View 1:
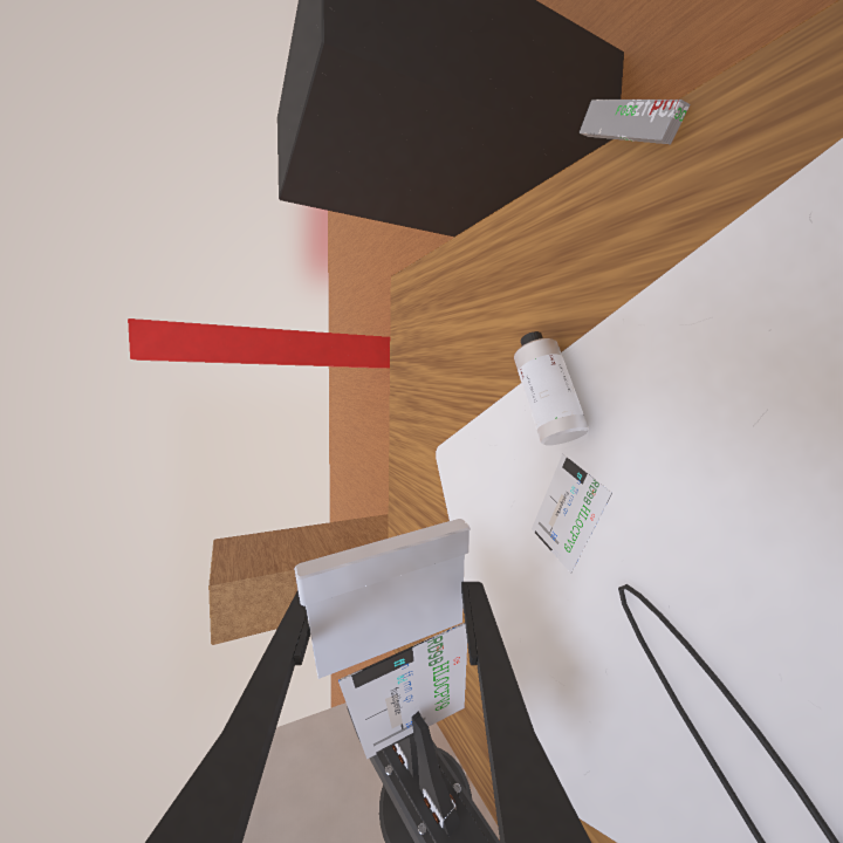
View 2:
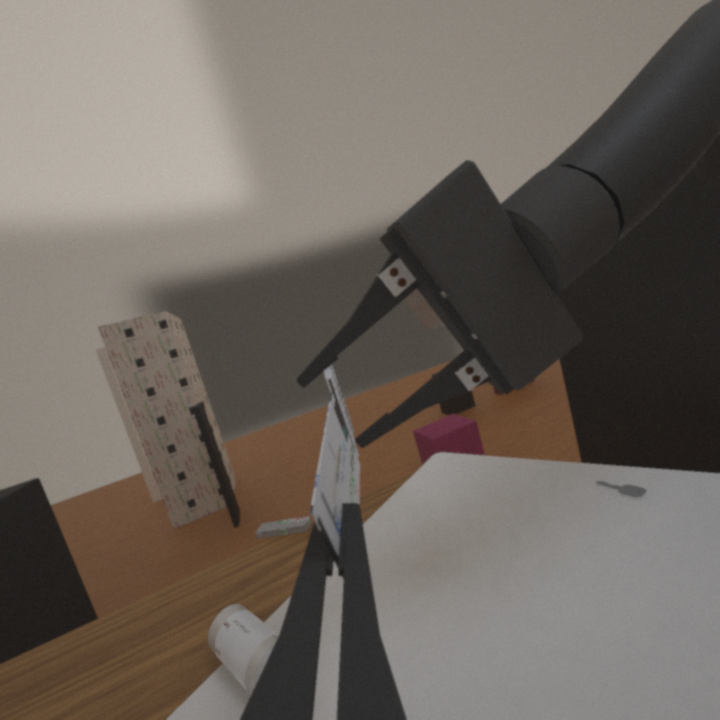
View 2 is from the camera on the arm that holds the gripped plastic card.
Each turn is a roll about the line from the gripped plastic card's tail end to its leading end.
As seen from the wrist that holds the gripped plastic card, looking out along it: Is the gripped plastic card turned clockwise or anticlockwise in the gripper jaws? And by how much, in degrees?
16.1° anticlockwise
